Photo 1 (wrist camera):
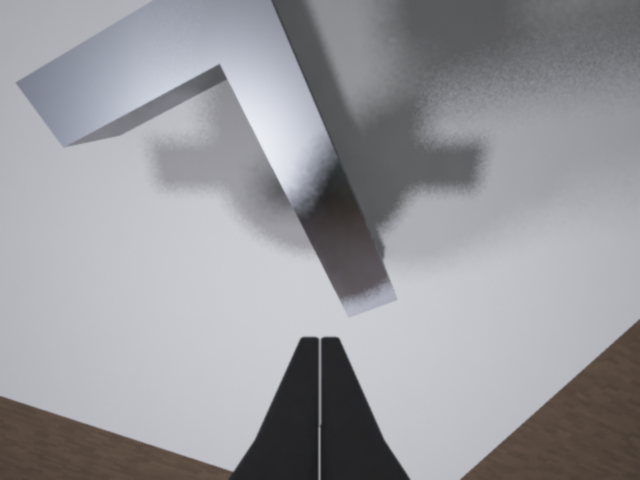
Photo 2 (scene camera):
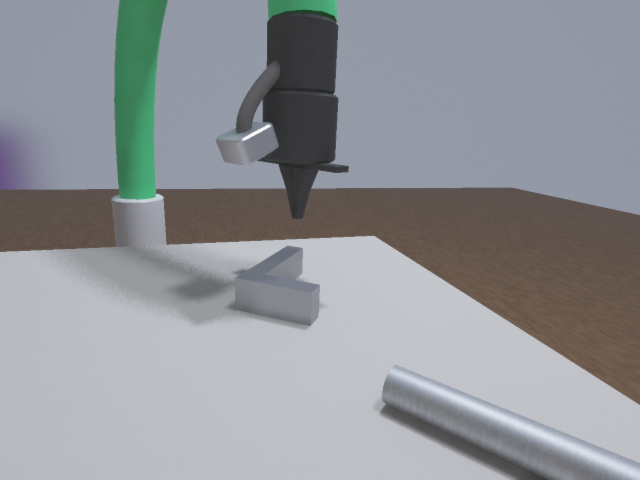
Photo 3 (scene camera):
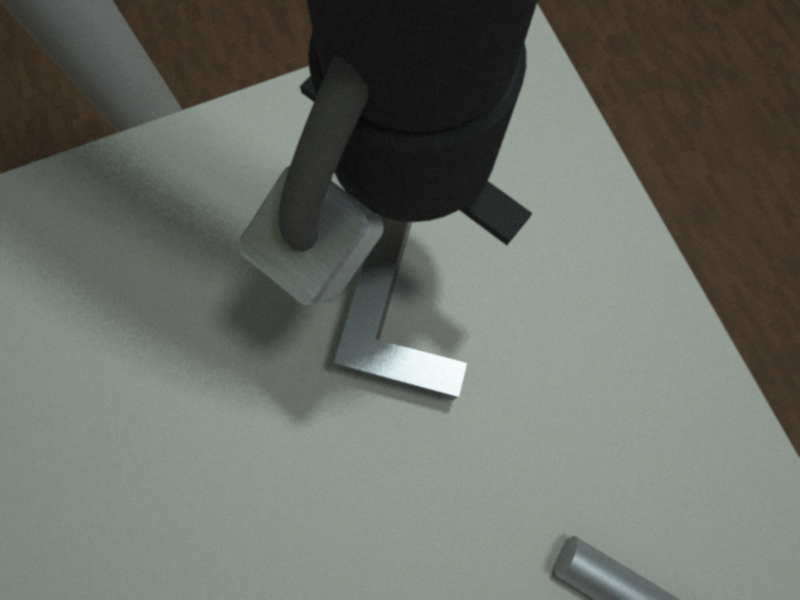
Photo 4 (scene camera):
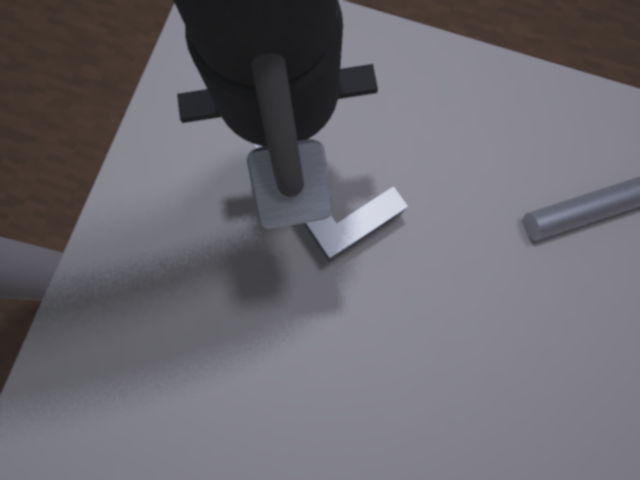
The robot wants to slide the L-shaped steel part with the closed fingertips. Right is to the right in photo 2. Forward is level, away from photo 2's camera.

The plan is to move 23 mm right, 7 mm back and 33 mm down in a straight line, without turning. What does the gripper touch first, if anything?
Nothing
